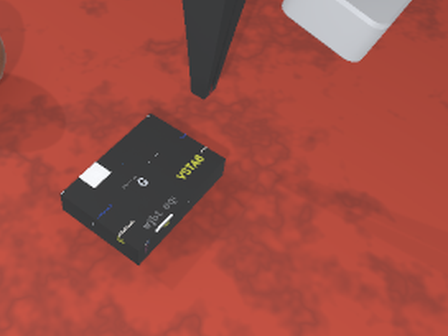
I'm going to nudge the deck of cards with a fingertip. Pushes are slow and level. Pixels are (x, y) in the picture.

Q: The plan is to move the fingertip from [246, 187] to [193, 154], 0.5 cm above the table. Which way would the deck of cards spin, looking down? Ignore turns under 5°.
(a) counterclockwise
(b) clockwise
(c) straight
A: a
